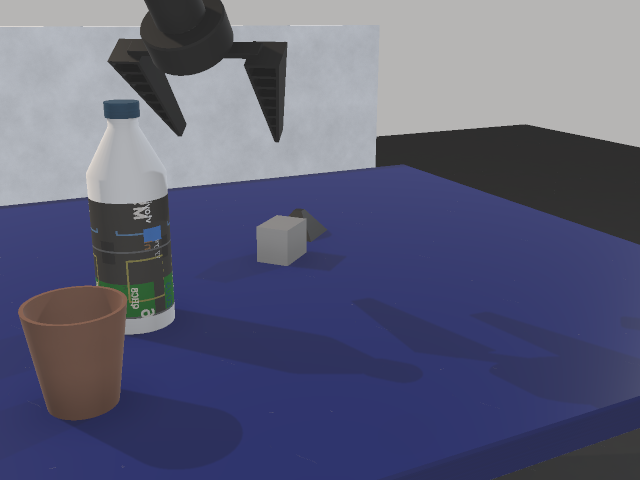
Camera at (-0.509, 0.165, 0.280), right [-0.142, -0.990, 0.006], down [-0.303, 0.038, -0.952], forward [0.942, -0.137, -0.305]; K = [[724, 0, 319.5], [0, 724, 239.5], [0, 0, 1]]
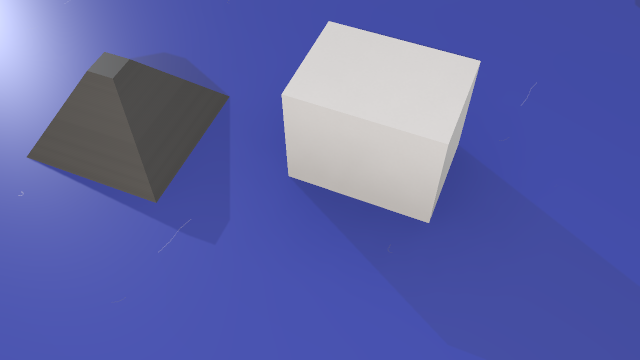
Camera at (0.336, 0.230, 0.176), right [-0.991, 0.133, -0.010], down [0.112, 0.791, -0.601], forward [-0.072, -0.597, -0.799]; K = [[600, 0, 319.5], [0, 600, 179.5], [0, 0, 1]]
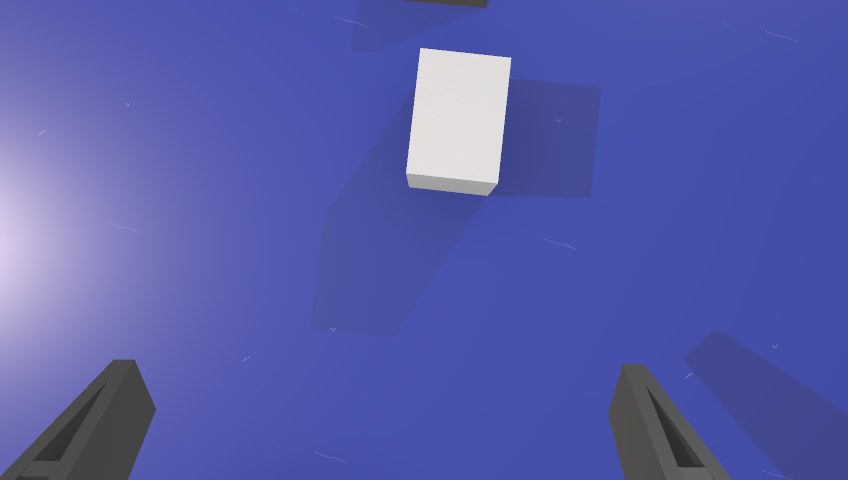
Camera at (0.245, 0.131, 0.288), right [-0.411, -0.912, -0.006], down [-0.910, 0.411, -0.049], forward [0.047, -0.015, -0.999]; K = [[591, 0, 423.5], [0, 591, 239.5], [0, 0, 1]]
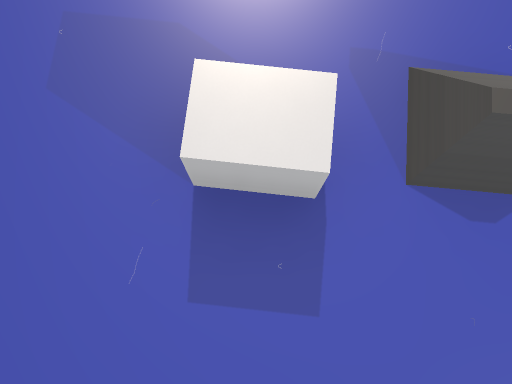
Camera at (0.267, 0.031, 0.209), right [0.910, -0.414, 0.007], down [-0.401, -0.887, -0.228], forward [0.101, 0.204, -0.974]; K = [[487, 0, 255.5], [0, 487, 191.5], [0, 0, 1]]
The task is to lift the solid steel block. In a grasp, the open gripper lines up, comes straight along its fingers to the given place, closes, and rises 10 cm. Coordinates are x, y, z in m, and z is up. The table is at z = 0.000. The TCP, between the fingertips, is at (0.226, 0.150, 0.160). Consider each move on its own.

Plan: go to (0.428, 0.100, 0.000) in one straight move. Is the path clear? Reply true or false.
false

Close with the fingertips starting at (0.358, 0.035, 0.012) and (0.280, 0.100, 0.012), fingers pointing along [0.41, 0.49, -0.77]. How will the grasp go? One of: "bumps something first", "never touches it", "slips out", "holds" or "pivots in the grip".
bumps something first

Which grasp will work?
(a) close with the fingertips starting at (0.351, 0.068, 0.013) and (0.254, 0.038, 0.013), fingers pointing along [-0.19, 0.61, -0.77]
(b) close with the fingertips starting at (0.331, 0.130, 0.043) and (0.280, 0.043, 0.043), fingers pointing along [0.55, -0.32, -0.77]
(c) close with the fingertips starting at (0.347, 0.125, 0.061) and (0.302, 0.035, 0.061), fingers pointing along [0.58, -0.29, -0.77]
(b)

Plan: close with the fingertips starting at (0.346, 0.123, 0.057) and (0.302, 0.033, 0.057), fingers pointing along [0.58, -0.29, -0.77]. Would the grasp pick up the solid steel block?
No.

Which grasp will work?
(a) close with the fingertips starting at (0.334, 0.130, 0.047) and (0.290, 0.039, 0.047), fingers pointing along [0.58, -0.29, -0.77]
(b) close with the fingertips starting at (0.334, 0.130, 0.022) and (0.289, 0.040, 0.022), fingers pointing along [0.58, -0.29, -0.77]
(b)

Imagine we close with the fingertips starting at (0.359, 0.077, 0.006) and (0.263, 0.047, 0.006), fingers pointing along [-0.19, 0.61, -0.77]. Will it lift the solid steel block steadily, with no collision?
No
